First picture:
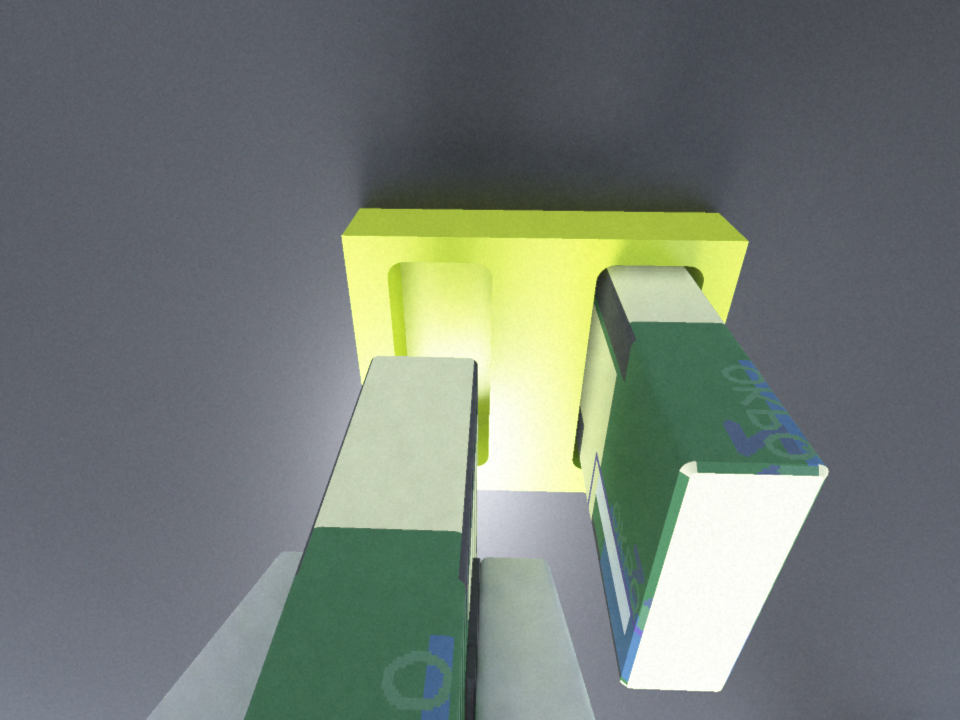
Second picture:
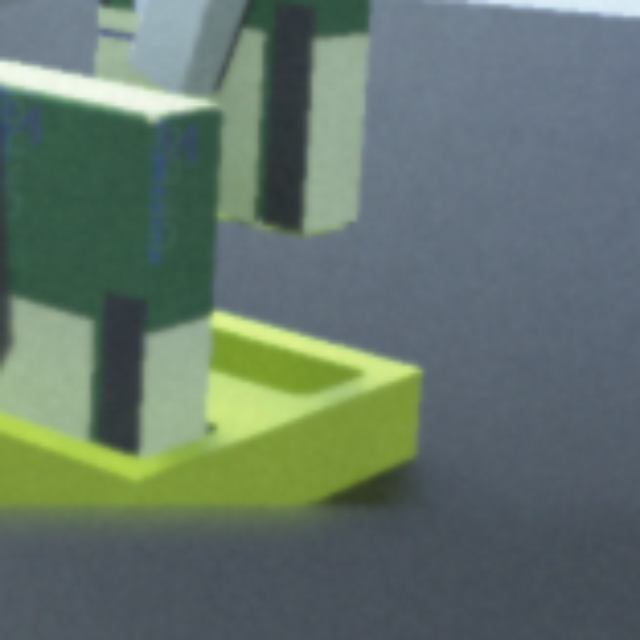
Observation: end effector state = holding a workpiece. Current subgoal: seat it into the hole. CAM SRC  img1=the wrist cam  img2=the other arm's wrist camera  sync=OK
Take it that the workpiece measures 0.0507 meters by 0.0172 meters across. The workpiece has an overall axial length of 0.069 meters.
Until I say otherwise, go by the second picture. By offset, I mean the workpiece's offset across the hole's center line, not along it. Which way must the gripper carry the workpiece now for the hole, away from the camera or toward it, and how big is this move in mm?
Toward the camera, 1.3 mm.
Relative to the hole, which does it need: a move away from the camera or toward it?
toward
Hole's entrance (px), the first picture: (443, 376)
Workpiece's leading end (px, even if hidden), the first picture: (431, 468)
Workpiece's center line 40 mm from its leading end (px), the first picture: (397, 698)
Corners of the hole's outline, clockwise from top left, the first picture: (385, 261), (493, 263), (488, 467), (404, 465)
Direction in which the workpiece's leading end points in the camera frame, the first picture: [0.04, -0.56, 0.83]
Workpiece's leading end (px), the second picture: (221, 206)
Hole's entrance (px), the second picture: (221, 350)
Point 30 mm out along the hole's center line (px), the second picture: (230, 193)
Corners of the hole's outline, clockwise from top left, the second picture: (75, 329), (150, 308), (373, 372), (303, 398)
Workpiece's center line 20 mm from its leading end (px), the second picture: (227, 99)
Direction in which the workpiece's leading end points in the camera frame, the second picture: [-0.06, 0.98, 0.18]
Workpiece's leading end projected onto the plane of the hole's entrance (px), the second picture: (214, 348)
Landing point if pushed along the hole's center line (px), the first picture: (443, 383)
